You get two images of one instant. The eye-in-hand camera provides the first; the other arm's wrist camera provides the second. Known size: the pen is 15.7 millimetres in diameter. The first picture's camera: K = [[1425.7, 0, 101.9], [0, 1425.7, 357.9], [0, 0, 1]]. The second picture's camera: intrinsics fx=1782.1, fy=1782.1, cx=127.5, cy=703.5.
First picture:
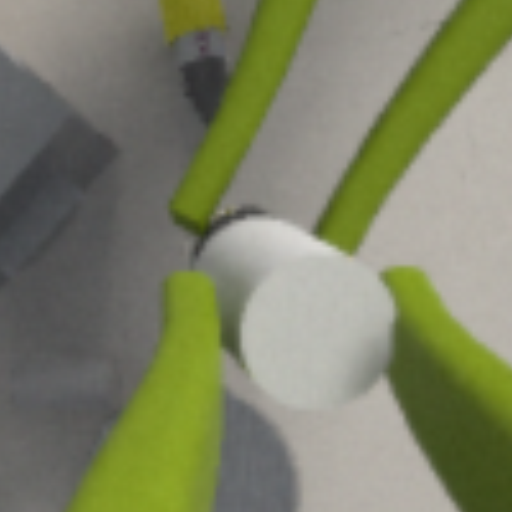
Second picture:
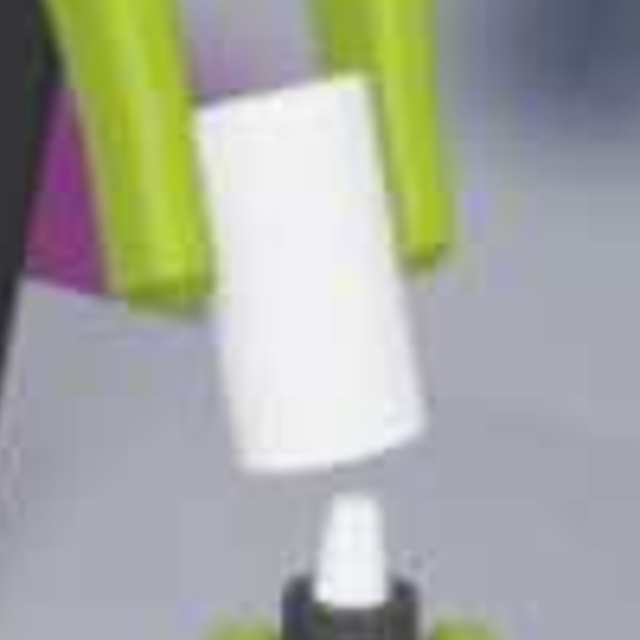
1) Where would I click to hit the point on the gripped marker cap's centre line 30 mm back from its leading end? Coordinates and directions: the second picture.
[274, 143]

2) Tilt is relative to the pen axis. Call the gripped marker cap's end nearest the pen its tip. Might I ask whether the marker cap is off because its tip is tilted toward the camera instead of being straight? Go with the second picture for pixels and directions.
Yes

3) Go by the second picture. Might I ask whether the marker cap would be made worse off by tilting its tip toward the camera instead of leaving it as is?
Yes

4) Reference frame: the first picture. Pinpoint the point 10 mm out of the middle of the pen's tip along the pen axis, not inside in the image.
[257, 255]

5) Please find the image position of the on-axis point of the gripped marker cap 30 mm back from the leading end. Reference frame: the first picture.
[310, 325]

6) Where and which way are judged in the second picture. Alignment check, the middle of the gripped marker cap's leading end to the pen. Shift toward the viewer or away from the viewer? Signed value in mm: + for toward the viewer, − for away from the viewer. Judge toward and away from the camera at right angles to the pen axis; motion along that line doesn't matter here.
3.2

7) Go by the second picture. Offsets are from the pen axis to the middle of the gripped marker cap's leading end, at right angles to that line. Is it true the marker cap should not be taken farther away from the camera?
Yes

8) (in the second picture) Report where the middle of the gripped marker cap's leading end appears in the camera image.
[332, 443]

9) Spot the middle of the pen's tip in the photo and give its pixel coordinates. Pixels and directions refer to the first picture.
[252, 256]

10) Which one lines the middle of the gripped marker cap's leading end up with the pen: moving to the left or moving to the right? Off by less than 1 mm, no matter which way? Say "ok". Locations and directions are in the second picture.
Right

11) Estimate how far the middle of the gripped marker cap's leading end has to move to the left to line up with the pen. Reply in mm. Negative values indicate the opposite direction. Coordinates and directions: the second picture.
-2.5

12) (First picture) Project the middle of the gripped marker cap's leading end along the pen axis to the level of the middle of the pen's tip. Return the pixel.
[254, 284]

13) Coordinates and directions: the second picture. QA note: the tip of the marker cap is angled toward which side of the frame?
Right

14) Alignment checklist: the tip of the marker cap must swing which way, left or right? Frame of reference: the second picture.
left

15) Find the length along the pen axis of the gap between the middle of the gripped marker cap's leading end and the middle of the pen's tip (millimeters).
4.9 mm

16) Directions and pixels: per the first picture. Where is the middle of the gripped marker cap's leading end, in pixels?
[257, 284]

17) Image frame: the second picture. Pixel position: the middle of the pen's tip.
[354, 500]

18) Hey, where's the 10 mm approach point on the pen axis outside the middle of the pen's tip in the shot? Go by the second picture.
[358, 403]

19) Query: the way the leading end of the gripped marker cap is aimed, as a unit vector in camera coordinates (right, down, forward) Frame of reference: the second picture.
[0.22, 0.92, 0.33]

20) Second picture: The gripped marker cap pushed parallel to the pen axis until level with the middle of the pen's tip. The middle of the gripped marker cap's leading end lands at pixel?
[330, 489]
